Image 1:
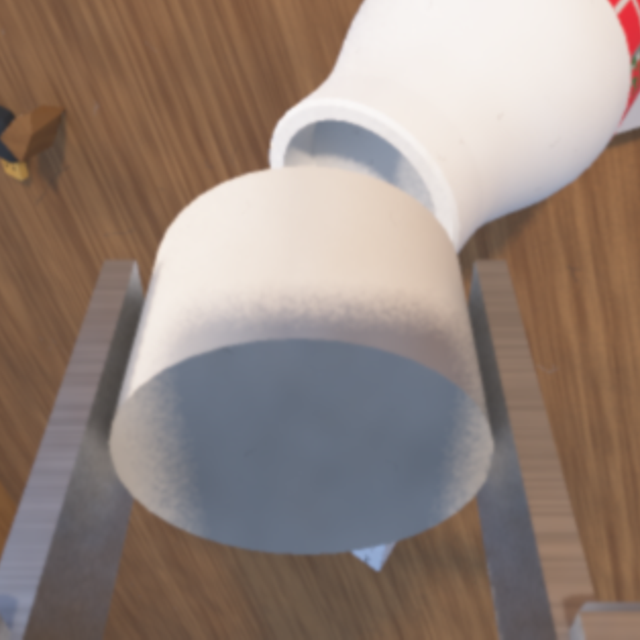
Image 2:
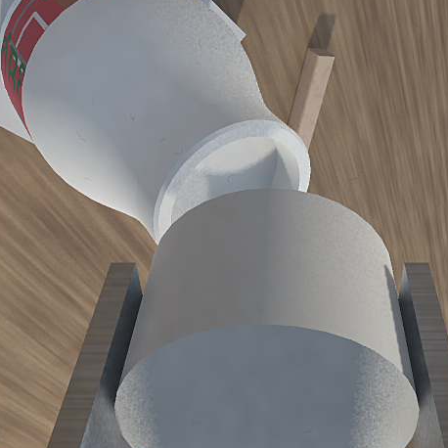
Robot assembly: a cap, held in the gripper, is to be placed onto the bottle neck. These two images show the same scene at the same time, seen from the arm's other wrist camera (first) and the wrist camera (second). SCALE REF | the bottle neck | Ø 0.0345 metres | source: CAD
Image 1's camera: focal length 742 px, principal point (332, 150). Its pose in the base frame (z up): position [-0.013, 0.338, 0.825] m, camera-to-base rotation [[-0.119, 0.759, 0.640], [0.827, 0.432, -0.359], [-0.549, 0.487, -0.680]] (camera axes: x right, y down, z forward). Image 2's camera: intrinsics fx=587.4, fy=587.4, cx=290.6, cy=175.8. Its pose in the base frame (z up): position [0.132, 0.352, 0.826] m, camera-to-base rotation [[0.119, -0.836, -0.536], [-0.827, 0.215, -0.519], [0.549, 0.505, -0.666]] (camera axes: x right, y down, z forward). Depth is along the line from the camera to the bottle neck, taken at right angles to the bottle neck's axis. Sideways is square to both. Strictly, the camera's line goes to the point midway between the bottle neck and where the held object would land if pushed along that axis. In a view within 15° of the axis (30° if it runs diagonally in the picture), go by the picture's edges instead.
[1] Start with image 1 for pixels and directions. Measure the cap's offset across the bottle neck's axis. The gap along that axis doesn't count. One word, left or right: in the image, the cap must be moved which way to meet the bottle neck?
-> left
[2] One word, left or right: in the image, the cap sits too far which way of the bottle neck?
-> right
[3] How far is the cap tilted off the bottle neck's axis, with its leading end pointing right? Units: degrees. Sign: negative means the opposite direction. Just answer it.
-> -29
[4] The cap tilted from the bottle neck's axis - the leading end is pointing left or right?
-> left
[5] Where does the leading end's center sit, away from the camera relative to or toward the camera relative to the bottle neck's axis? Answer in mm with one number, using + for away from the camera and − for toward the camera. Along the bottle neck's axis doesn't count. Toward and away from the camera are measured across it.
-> -3.7
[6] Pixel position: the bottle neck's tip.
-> (355, 200)
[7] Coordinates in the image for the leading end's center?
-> (308, 284)
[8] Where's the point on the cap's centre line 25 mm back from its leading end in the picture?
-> (302, 457)
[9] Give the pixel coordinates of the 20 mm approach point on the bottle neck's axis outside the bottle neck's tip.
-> (279, 277)
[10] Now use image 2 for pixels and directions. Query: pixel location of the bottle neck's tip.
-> (239, 201)
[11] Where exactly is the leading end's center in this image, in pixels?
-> (272, 281)
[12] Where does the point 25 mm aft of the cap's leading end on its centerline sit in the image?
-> (267, 418)
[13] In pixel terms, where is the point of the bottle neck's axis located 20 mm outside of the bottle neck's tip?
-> (296, 264)
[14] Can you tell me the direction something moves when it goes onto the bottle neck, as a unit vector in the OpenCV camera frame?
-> [-0.55, -0.50, 0.67]
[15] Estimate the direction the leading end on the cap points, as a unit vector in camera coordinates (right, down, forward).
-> [0.00, -0.59, 0.81]
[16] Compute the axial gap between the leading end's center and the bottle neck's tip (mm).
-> 19.9 mm
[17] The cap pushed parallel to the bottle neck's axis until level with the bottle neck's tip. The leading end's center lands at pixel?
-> (217, 216)
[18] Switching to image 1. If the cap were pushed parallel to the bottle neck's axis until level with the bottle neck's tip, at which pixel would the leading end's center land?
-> (383, 204)
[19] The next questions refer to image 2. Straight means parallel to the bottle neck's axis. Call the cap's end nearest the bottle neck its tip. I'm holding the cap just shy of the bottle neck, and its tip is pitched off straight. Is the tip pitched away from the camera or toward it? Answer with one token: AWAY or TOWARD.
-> AWAY
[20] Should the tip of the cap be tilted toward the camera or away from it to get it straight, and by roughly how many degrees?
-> Toward the camera, 17°
